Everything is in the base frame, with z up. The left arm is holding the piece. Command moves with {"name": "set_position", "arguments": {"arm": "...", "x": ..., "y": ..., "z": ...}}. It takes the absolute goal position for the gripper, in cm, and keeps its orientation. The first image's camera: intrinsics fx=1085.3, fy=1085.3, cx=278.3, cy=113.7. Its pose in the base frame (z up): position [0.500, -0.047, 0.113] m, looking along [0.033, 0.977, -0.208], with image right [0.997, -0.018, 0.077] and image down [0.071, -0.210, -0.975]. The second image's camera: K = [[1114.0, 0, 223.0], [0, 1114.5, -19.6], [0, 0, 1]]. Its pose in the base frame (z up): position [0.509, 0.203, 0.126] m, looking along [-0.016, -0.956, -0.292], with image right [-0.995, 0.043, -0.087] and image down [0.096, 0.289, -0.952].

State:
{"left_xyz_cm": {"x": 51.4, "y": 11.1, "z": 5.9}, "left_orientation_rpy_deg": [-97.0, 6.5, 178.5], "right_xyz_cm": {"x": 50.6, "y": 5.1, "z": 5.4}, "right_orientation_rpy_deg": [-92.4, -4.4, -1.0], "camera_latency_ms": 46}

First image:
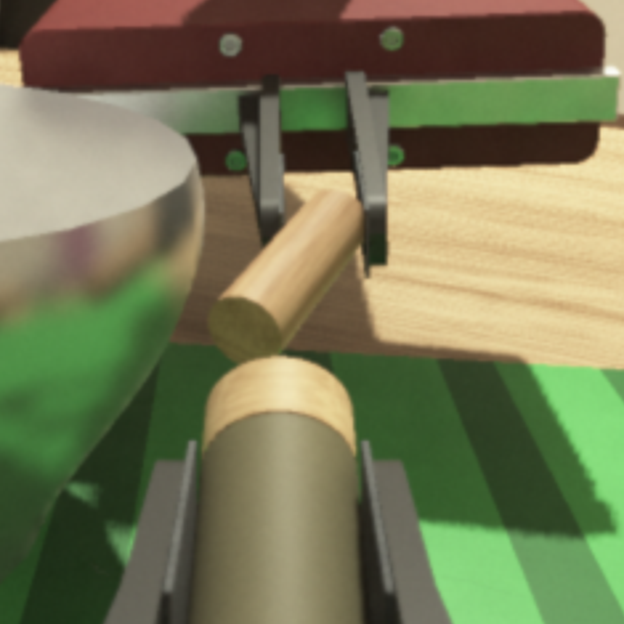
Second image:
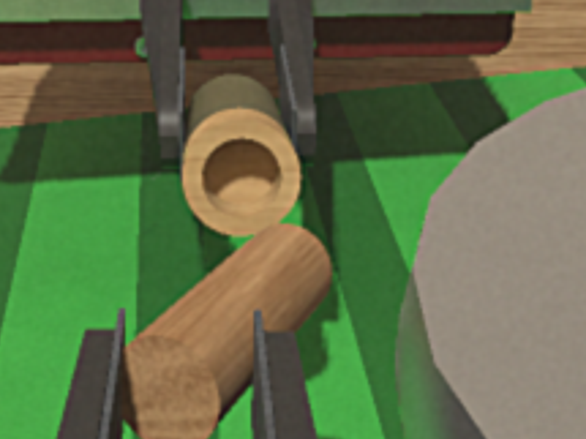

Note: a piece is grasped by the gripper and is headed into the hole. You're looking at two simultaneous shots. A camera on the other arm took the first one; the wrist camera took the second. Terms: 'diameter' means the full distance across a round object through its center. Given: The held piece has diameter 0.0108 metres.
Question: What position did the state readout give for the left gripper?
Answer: {"x": 51.4, "y": 11.1, "z": 5.9}
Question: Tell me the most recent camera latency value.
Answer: 46 ms
